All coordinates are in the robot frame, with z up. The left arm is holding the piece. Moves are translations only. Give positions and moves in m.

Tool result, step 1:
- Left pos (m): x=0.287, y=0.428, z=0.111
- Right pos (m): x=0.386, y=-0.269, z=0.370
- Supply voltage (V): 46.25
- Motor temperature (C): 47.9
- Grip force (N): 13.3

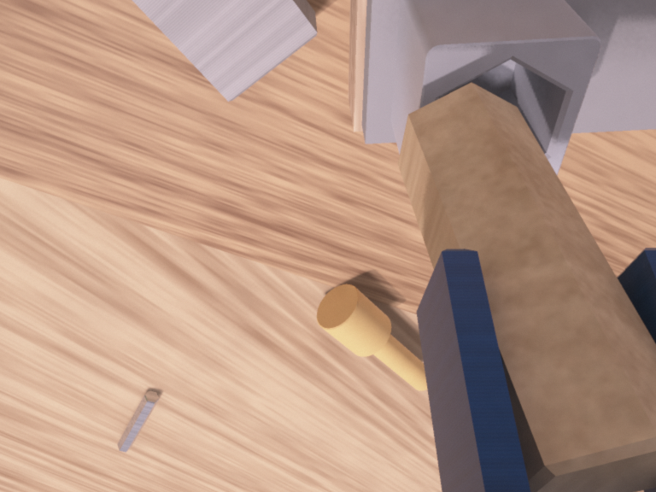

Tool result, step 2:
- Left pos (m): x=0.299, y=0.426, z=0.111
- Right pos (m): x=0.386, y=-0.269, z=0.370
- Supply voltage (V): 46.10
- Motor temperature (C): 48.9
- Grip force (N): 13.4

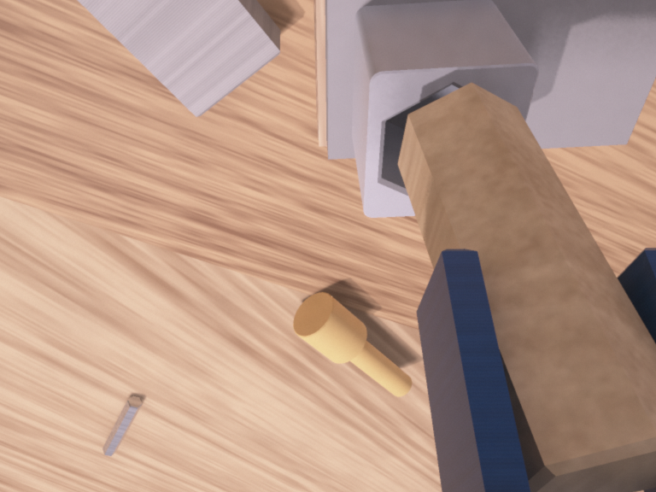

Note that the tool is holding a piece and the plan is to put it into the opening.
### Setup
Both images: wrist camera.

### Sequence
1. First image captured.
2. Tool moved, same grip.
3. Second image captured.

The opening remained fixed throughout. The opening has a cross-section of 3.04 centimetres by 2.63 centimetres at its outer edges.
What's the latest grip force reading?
13.4 N
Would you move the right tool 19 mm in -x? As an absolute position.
x=0.367, y=-0.269, z=0.370
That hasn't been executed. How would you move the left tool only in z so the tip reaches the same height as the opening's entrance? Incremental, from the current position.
x=0.000, y=0.000, z=-0.003
